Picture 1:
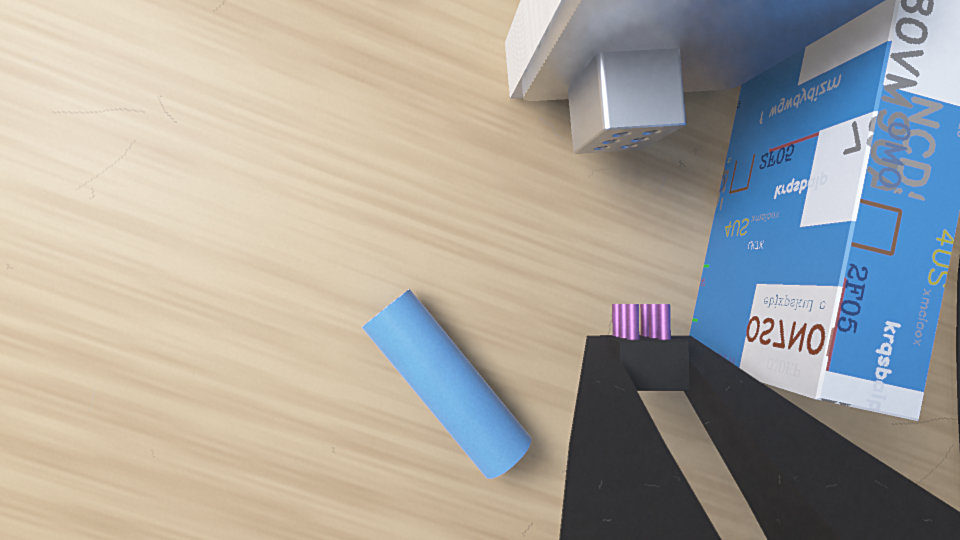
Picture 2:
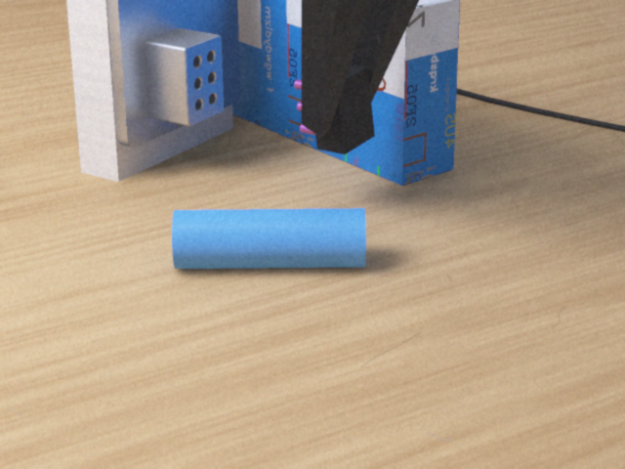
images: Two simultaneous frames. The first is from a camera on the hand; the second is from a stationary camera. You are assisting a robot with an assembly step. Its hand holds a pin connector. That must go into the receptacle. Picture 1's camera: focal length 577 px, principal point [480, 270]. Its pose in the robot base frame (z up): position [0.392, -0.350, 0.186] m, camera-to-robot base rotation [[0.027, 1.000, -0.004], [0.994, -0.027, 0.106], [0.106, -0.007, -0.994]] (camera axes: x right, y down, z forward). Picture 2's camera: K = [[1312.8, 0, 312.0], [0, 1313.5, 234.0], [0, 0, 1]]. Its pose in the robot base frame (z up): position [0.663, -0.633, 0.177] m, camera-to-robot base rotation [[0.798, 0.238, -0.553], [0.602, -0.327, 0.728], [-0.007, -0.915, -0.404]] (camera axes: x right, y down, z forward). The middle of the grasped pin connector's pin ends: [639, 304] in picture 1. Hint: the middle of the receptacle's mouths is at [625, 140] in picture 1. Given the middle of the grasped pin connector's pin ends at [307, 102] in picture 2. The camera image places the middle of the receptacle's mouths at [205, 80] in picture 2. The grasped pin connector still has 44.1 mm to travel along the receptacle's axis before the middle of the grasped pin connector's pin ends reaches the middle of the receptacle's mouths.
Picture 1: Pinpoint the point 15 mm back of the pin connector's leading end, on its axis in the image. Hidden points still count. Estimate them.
[640, 360]
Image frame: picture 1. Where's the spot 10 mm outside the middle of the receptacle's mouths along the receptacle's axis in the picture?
[628, 177]
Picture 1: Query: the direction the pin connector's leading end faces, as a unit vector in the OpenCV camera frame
[0.00, -1.00, 0.06]
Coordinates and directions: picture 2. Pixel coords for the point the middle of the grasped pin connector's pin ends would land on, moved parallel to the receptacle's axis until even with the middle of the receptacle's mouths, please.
[205, 81]
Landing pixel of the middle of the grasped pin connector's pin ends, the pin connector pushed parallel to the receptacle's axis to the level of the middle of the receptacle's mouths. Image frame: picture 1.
[625, 141]
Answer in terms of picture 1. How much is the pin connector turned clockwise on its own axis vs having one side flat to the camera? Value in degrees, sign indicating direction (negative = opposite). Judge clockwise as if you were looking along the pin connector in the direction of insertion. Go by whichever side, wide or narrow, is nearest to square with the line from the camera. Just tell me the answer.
15
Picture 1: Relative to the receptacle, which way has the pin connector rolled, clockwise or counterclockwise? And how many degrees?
6° counterclockwise
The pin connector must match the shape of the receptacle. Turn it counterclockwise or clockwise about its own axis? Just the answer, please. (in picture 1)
Clockwise
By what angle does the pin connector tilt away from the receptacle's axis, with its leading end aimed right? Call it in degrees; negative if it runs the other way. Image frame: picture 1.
4
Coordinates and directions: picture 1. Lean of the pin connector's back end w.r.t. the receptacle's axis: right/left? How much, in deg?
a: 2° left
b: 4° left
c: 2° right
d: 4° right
b
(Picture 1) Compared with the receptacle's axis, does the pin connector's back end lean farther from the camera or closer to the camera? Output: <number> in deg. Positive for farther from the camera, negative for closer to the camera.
-5
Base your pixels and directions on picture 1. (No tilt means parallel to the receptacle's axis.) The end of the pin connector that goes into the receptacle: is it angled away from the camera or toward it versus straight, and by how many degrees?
Away from the camera, 5°
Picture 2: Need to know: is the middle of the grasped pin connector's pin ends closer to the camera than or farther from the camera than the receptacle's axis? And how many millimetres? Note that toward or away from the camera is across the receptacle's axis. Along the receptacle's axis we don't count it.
0.1 mm farther
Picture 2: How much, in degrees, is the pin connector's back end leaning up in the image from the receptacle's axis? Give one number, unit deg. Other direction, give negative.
1
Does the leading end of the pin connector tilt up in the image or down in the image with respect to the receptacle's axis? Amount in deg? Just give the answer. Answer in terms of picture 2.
1° down
